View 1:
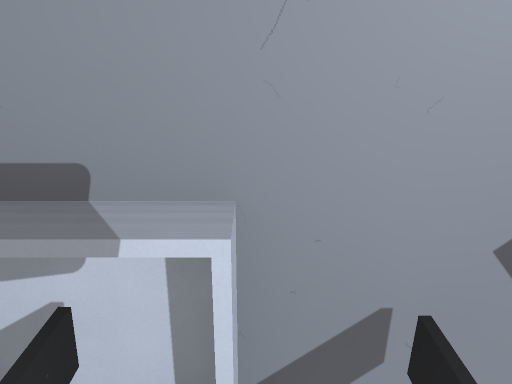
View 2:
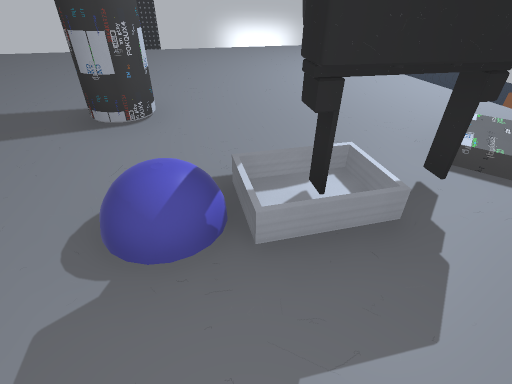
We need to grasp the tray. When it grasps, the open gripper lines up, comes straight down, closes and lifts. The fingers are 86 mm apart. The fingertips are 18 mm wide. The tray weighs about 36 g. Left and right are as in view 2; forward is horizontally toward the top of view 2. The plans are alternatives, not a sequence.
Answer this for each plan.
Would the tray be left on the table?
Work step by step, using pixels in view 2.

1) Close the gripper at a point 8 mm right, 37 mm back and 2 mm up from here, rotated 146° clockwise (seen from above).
Open fingertips: (382, 250) and (437, 182)
Their height above the table: 11 mm
Way in: clear.
The fingers overlap it by 11 mm from their tips.
They meet a corner or a slope.
That's too steep for friction to hold.
Answer: Yes

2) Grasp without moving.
Open fingertips: (318, 187) and (431, 173)
Their height above the table: 9 mm
Way in: clear.
The fingers overlap it by 13 mm from their tips.
Width at the pads: 3 mm
Once gripped, the pads press on it head-on.
Weight: about 36 g
Center of mass: (310, 189), 44 mm horizontally from the middle of where it's gripped
The pads can hold that.
Answer: No

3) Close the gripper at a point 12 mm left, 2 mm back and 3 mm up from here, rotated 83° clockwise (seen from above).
Open fingertips: (327, 150) and (410, 216)
Their height above the table: 12 mm
Way in: clear.
The fingers overlap it by 10 mm from their tips.
Width at the pads: 66 mm
Once gripped, the pads press on it head-on.
Weight: about 36 g
Center of mass: (310, 189), 40 mm horizontally from the middle of where it's gripped
The pads can hold that.
Answer: No
